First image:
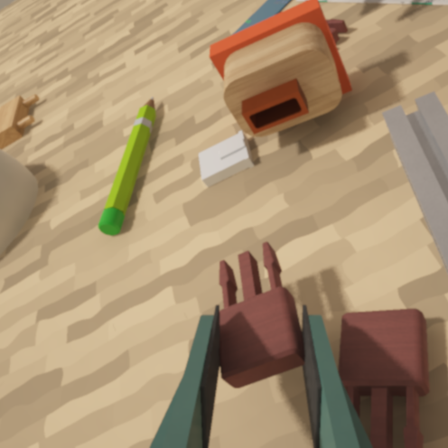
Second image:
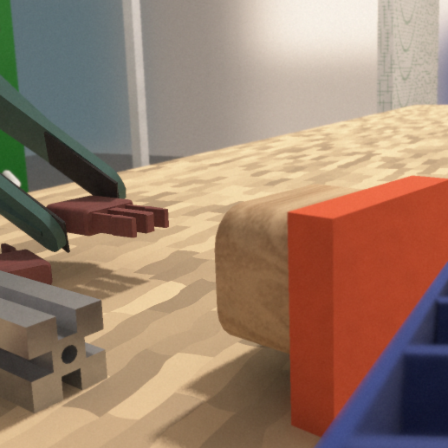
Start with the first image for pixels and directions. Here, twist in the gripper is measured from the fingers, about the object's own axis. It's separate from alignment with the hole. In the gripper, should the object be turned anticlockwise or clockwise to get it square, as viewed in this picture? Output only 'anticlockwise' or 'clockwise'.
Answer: clockwise

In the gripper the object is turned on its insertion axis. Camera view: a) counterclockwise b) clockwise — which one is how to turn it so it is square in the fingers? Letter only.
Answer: b

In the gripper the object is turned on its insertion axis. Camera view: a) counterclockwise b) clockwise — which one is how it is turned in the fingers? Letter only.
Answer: a

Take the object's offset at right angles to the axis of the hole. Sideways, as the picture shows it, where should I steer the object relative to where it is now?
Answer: Further right

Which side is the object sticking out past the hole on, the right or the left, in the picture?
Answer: left

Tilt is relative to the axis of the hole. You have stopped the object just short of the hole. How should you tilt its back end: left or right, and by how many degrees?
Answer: Left, 6°

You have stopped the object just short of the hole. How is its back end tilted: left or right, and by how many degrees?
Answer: Right, 6°

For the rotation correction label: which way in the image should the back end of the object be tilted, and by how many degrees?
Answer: Left, 6°

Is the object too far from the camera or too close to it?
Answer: Too far from the camera, by 11 mm.

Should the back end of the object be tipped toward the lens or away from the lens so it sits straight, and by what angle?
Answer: Away from the lens, 2°

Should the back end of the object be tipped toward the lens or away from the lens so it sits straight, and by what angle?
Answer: Away from the lens, 2°
